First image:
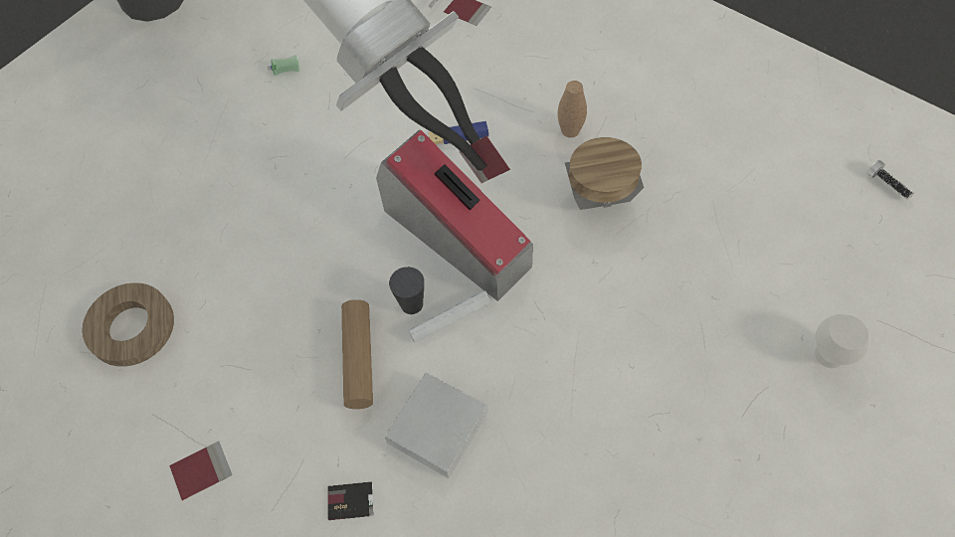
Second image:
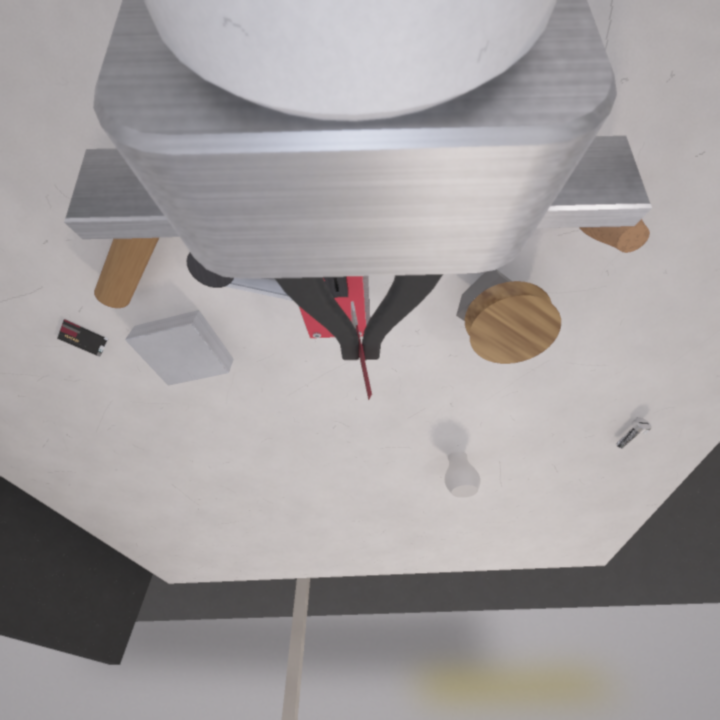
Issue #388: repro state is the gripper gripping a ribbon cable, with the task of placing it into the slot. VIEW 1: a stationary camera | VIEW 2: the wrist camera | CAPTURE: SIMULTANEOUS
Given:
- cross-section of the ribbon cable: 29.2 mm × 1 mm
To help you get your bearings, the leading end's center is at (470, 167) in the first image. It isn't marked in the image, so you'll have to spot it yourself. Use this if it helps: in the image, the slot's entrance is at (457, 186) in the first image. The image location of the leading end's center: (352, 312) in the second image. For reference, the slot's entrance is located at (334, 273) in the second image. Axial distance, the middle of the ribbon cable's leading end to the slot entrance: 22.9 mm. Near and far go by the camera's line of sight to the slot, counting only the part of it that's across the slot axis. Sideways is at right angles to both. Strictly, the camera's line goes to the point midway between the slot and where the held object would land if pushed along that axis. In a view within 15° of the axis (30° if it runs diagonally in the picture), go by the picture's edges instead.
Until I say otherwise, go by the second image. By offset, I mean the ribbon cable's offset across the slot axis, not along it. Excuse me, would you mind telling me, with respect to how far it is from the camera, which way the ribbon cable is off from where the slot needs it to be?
Too near the camera

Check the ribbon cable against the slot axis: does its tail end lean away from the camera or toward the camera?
Away

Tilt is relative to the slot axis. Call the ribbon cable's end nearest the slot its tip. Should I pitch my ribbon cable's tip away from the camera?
Yes.

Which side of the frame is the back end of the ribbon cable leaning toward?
Right

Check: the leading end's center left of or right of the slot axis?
Right
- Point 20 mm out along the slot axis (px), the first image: (463, 177)
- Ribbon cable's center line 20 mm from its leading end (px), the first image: (484, 160)
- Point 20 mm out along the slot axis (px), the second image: (333, 309)
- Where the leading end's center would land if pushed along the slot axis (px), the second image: (351, 271)
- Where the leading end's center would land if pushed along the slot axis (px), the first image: (464, 178)

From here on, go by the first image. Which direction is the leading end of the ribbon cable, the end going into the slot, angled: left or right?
left

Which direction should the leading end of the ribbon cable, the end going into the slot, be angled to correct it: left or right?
right
